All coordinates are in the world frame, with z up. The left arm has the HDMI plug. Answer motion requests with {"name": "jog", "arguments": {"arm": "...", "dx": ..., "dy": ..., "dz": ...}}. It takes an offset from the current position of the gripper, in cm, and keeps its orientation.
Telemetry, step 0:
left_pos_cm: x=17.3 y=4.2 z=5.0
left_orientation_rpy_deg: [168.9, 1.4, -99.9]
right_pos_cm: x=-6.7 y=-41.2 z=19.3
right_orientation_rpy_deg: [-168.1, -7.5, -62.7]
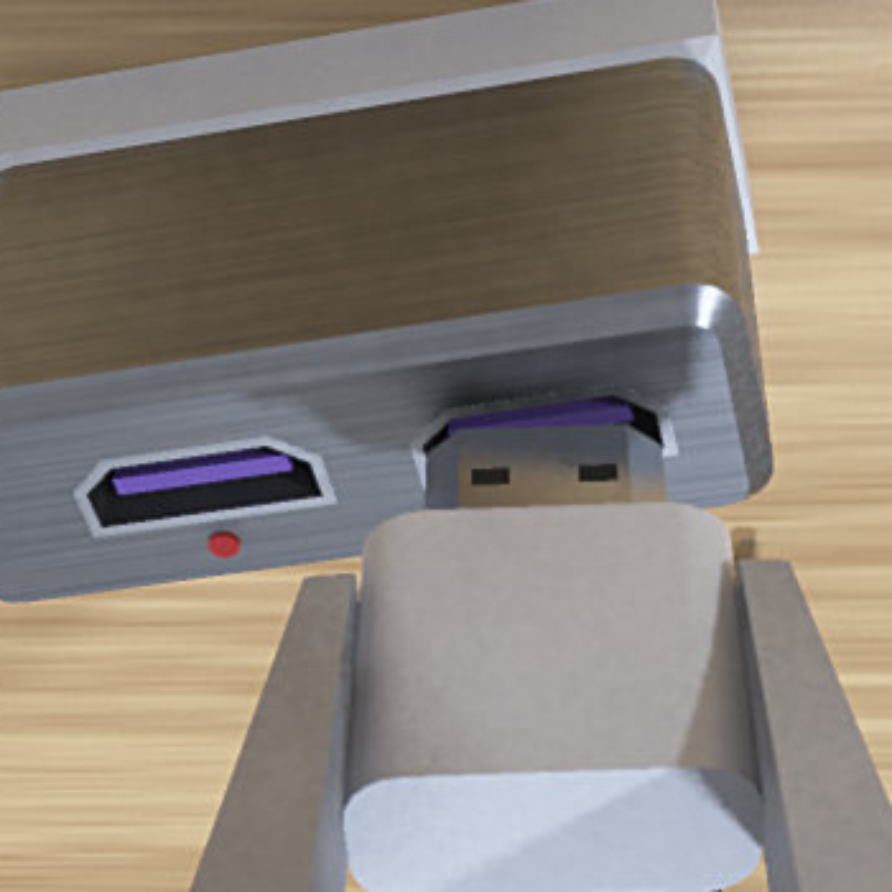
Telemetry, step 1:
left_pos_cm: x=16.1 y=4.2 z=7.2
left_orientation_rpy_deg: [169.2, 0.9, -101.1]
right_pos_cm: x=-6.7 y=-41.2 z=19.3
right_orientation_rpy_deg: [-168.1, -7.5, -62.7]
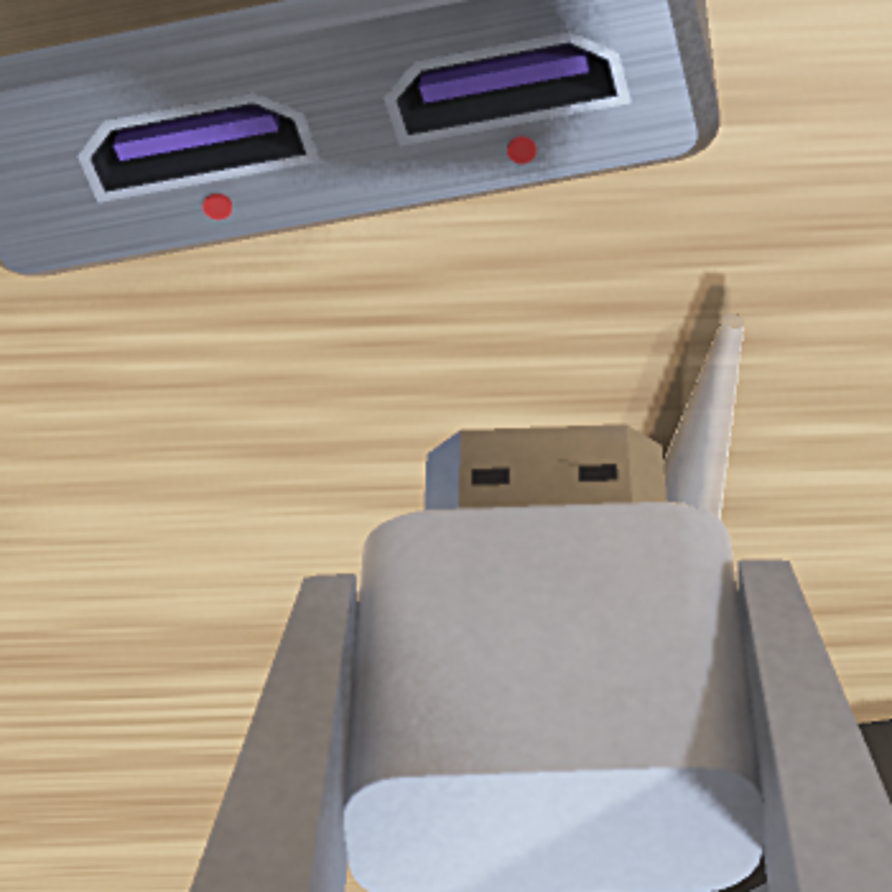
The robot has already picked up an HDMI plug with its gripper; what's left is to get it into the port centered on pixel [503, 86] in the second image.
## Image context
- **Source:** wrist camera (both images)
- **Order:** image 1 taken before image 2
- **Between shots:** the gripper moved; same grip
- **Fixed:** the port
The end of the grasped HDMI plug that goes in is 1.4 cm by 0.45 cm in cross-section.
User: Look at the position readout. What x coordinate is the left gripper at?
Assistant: 16.1
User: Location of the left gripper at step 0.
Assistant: x=17.3 y=4.2 z=5.0
